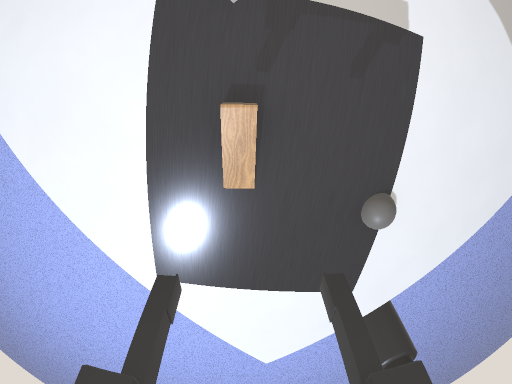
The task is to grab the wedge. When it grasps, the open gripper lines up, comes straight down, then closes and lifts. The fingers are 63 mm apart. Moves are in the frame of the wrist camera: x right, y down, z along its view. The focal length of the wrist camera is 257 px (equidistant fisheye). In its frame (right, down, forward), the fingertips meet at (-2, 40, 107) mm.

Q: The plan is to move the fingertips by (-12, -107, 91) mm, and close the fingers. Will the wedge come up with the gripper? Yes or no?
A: Yes
